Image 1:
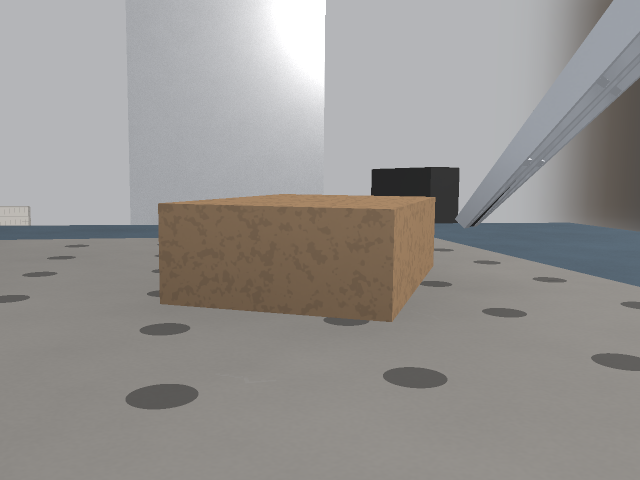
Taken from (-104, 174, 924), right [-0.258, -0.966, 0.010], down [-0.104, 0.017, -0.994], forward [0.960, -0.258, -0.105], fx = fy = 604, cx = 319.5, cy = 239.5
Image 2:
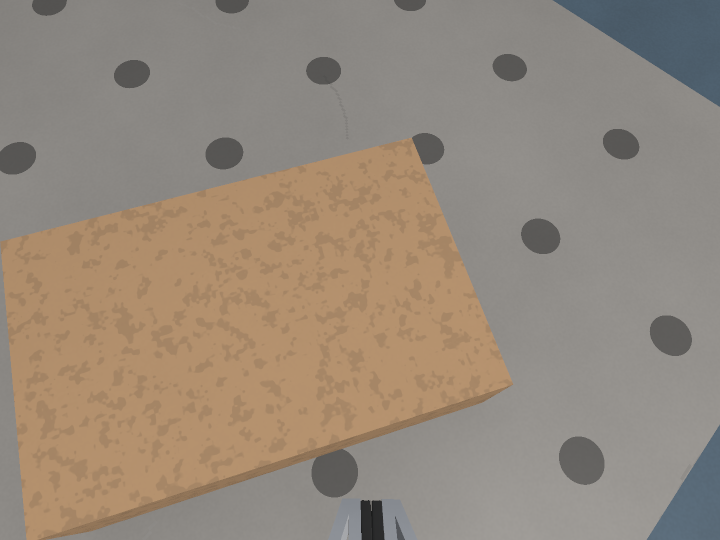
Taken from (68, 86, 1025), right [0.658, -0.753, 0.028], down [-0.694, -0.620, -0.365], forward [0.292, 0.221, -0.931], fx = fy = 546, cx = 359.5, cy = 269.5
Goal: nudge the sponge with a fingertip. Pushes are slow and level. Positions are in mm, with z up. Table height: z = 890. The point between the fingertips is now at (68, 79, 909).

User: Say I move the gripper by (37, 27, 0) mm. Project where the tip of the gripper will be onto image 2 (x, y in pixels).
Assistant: (387, 285)

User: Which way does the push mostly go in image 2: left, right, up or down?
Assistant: up

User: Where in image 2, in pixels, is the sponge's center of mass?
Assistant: (256, 327)

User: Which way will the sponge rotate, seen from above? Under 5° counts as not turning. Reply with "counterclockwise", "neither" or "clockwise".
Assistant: counterclockwise

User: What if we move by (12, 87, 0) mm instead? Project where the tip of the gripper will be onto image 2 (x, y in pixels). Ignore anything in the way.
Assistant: (123, 203)
